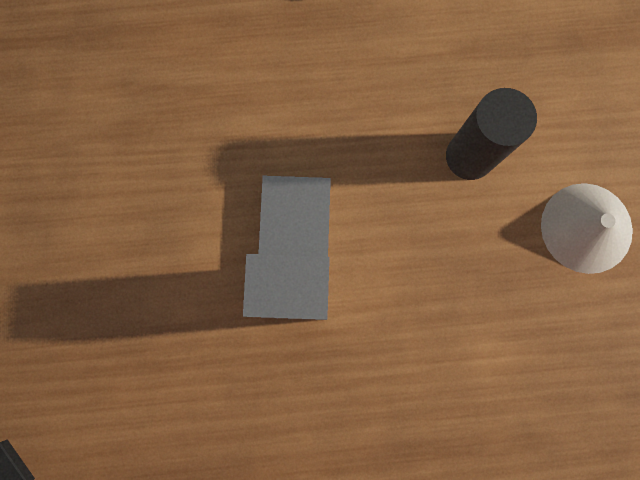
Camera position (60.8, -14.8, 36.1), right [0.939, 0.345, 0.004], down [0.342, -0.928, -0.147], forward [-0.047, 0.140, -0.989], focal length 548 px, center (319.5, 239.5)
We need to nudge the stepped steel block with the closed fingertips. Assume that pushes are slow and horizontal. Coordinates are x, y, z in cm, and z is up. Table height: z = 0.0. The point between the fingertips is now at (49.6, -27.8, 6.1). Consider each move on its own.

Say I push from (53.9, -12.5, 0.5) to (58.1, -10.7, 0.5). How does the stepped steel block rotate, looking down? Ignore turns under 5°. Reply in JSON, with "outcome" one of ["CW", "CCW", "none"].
{"outcome": "CW"}

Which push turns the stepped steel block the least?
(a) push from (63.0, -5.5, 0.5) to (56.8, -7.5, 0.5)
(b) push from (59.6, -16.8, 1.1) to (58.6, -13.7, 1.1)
(b)

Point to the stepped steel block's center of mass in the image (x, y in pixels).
(291, 272)

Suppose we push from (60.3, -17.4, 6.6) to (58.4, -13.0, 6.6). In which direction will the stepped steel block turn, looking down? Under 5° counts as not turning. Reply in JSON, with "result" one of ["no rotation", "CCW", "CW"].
{"result": "no rotation"}

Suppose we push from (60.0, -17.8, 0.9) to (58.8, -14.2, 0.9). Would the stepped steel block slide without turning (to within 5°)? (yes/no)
yes

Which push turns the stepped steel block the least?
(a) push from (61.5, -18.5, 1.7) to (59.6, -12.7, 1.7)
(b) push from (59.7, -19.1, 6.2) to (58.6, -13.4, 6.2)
(b)
